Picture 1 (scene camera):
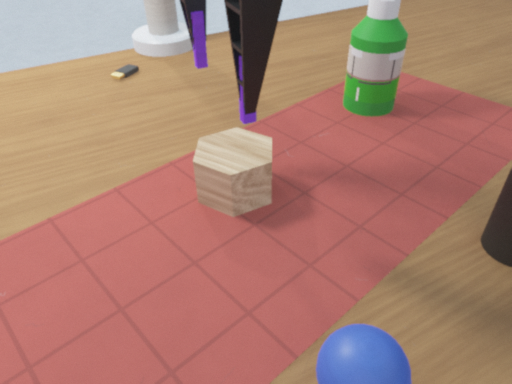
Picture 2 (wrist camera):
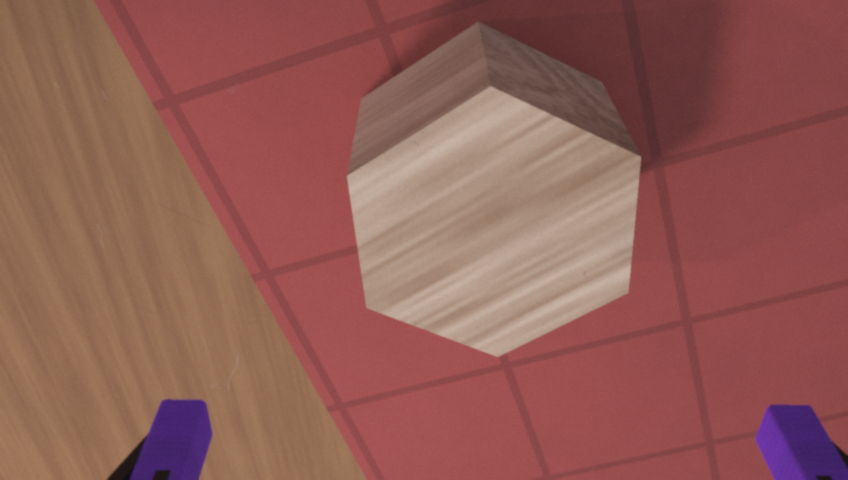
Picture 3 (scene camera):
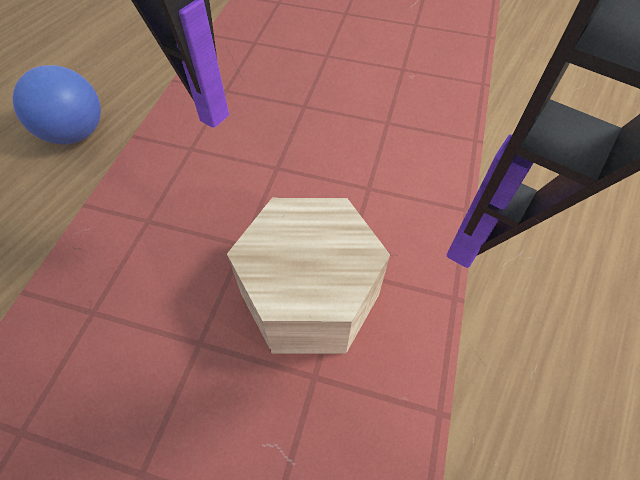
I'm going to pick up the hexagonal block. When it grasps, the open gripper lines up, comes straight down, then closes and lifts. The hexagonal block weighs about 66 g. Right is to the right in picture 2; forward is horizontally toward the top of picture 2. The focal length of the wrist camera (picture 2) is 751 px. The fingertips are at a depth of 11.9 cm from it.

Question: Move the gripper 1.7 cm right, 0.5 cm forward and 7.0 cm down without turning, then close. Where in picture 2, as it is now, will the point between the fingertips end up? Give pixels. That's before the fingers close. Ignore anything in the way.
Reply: (539, 178)

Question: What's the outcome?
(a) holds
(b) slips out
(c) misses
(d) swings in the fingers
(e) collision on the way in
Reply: a

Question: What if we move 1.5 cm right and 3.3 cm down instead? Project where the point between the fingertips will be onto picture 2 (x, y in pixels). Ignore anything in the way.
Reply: (550, 292)

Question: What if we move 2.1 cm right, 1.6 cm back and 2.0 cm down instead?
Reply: (585, 399)

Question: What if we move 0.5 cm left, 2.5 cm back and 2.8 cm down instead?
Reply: (448, 405)

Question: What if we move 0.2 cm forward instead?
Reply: (486, 408)

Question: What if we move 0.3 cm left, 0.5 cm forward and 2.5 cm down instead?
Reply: (461, 296)
